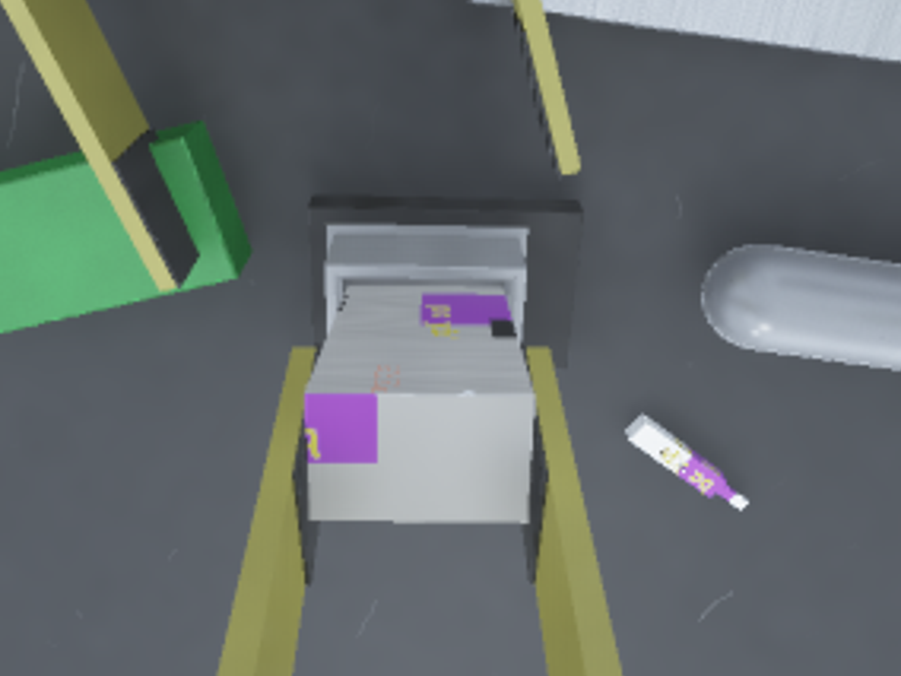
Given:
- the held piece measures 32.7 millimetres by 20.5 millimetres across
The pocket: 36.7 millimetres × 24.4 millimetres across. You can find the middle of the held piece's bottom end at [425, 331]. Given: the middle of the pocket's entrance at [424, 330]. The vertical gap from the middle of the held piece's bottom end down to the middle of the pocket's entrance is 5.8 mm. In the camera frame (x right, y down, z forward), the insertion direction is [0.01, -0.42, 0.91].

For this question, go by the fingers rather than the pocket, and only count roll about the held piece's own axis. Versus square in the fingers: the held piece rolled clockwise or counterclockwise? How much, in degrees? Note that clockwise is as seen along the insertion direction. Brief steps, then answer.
Across its leading end, its midline runs from [349, 330] to [501, 332]
Square in the fingers, that would run from [349, 330] to [501, 332]
So it's rolled about 0°
=> 0°
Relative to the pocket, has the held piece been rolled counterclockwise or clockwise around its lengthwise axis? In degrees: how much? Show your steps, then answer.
Across its leading end, its midline runs from [349, 330] to [501, 332]
Matched to the pocket, that would run from [349, 329] to [501, 333]
So it's rolled about 1° counterclockwise
=> Counterclockwise, 1°
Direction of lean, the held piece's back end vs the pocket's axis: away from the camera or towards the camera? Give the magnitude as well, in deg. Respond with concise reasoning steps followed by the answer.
If it were straight, the held piece would be seen about 29° from end-on
It's seen about 19° from end-on
Its back end leans 29 - 19 = 10° towards the camera, so its leading end points away from the camera
=> Towards, 10°
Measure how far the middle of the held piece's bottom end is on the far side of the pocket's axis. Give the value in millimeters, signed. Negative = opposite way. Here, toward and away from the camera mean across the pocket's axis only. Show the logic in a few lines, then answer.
Leading end at [425, 331], pocket at [424, 330]
Gap along the axis ≈ 5.8 mm
Pushed straight in, it lands at [425, 318]
Its miss has a component of 11.9 px towards the camera
Scale that way ≈ 3.96 px/mm
Offset = 11.9 / 3.96 = 3.0 mm
=> -3.0
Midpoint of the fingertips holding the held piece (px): [420, 397]
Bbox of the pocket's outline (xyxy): [341, 279, 509, 379]
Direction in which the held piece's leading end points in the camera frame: [0.01, -0.27, 0.96]
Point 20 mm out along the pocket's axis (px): [423, 378]
